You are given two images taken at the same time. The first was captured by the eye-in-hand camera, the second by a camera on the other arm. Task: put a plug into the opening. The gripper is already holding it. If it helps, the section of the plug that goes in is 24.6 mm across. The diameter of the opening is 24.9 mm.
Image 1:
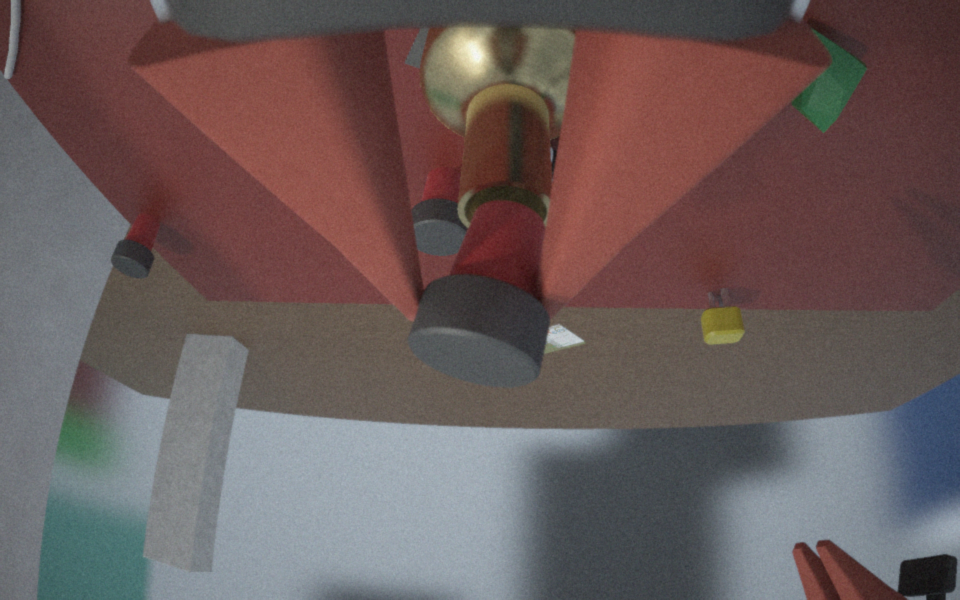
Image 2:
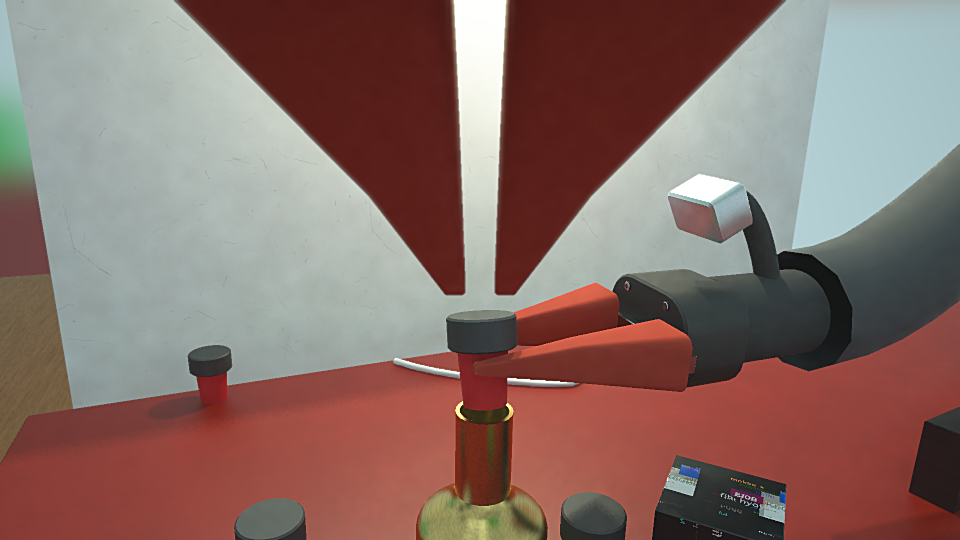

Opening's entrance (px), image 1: (505, 212)
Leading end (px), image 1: (509, 224)
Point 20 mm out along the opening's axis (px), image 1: (504, 269)
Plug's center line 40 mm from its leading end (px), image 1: (476, 347)
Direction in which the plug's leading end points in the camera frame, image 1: [0.24, -0.86, 0.45]
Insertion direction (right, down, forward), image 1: [0.05, -0.89, 0.46]
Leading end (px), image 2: (485, 403)
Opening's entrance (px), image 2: (484, 410)
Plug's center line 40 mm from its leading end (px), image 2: (481, 323)
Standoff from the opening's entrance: 4 mm
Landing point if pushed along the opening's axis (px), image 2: (484, 411)
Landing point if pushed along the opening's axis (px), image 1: (509, 213)
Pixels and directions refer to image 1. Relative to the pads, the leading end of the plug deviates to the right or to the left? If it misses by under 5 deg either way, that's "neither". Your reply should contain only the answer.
Right
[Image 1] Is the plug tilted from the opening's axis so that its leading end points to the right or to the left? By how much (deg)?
Right, 11 deg
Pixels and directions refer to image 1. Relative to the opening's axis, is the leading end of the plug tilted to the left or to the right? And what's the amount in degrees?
Right, 11 deg
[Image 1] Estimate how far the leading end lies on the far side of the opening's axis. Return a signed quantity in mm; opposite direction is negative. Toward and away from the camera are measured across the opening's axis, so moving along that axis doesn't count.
0
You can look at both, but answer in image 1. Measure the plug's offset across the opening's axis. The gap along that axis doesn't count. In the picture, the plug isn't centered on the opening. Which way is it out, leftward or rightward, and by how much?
Rightward, 1 mm
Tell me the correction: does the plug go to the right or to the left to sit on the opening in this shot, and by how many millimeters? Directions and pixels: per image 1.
To the left, 1 millimeter
